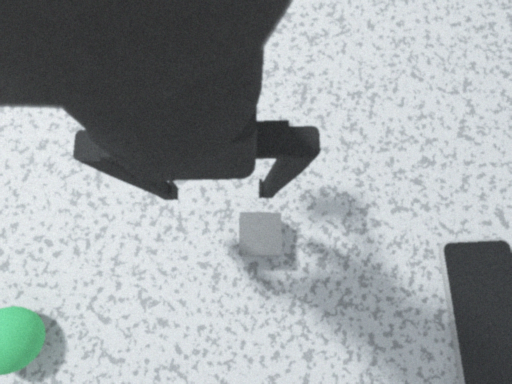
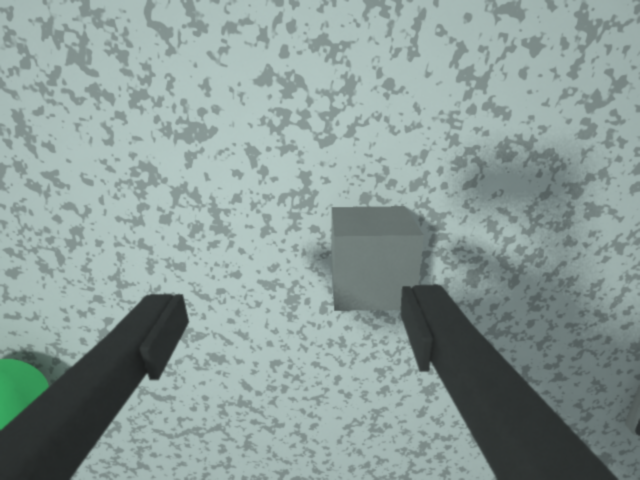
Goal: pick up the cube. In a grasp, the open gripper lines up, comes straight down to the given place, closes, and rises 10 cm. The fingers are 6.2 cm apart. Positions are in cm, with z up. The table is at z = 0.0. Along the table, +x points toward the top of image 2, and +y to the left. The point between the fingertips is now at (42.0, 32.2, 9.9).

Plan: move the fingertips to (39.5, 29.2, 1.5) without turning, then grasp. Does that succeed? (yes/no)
yes

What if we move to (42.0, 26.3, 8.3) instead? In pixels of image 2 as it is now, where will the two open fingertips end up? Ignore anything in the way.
(381, 280) and (571, 273)

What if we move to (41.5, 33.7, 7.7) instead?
(164, 282) and (341, 276)

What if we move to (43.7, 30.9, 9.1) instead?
(231, 241) and (445, 233)

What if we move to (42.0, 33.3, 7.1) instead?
(178, 263) and (351, 257)

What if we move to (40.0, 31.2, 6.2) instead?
(247, 296) and (401, 291)

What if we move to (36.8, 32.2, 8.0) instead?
(221, 389) and (379, 384)

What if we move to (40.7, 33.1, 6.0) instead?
(199, 277) and (354, 272)
